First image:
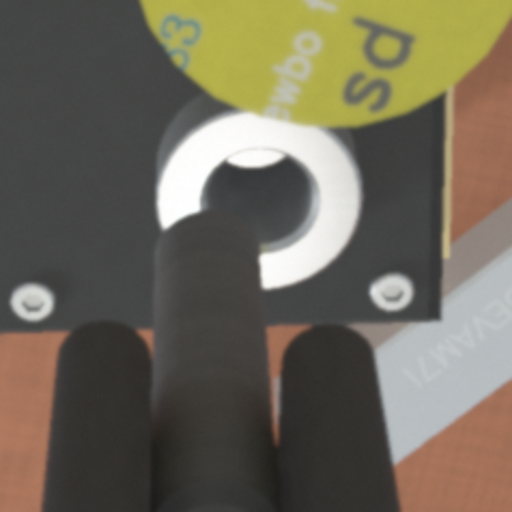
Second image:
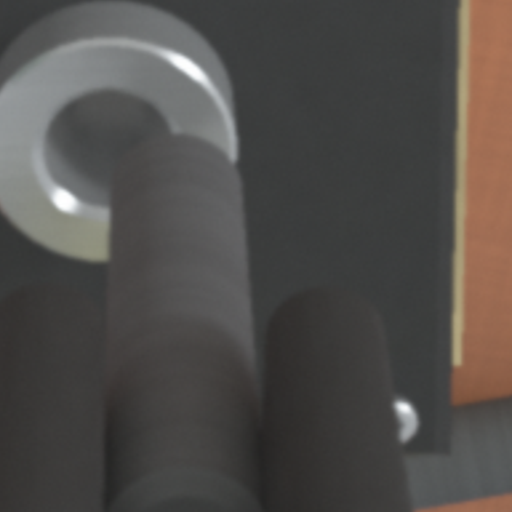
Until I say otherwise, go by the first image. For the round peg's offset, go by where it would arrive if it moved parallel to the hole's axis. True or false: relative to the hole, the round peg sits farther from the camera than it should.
True
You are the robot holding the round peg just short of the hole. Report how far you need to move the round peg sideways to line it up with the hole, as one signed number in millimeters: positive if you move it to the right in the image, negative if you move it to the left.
+5.2 mm
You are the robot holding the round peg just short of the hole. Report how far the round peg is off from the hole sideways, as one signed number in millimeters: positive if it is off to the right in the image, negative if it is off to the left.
-5.2 mm
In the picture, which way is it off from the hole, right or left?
left
